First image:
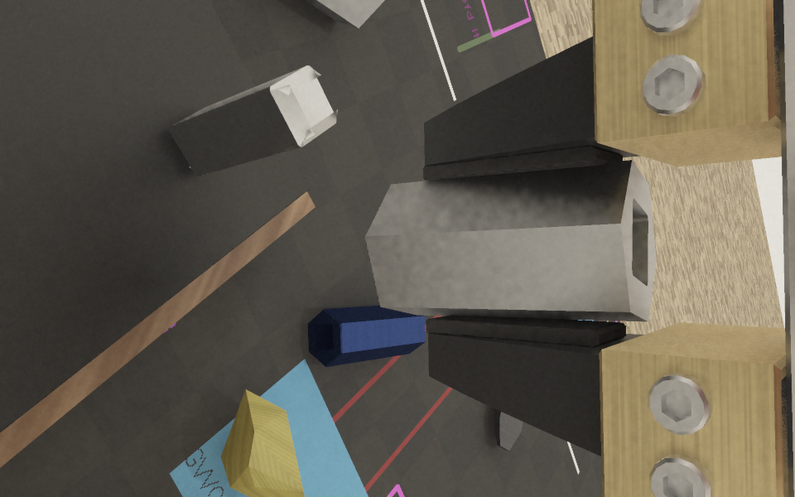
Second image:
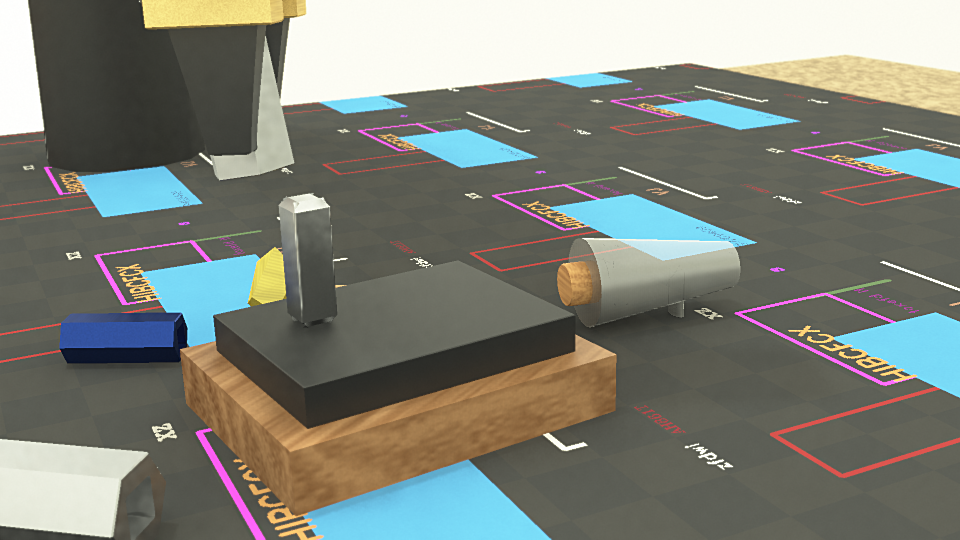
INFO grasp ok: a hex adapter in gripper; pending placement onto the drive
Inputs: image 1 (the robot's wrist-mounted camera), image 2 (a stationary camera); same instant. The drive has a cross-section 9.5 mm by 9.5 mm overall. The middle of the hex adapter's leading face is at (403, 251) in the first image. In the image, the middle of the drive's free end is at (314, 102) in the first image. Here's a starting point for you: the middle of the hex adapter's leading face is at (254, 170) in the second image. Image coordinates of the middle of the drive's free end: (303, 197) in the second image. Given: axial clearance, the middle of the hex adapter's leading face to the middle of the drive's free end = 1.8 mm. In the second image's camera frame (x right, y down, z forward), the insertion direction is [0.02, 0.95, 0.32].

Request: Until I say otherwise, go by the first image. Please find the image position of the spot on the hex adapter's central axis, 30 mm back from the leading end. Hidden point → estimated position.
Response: (591, 245)
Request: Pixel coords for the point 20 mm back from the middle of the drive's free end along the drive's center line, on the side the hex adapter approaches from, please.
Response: (420, 65)
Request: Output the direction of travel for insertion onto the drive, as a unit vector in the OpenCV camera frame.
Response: [-0.76, 0.08, 0.64]
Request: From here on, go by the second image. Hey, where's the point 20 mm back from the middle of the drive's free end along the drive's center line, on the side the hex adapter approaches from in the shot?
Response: (297, 114)
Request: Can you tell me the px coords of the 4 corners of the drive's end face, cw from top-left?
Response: (281, 197), (311, 191), (325, 198), (295, 203)
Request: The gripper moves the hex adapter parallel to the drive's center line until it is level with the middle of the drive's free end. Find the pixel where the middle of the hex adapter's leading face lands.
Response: (255, 177)
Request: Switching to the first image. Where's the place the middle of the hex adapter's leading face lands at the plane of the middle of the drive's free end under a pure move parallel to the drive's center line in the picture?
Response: (394, 252)
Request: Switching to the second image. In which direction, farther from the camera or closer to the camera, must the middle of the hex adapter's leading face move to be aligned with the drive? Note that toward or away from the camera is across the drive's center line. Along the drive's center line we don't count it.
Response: closer
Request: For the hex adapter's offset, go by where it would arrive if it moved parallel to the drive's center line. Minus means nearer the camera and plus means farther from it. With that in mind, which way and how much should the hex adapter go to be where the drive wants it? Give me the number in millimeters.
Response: -24 mm
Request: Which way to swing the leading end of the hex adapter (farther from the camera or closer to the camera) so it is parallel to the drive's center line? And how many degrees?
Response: farther, 4 deg
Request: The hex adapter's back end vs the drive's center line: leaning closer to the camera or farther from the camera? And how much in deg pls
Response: farther, 4 deg
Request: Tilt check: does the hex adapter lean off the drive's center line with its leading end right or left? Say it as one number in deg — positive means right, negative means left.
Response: 8
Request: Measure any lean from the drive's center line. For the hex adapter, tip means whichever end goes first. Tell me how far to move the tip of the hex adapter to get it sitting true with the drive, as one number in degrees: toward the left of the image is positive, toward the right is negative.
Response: 8°
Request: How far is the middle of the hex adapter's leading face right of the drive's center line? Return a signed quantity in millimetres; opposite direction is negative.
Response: -11
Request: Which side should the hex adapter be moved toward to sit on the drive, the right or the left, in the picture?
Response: right
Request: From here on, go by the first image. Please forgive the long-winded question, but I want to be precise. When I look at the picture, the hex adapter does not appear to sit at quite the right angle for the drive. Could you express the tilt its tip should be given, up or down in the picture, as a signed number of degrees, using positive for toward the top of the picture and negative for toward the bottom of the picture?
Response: -5°
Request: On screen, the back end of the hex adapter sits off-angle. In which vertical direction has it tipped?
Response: Down
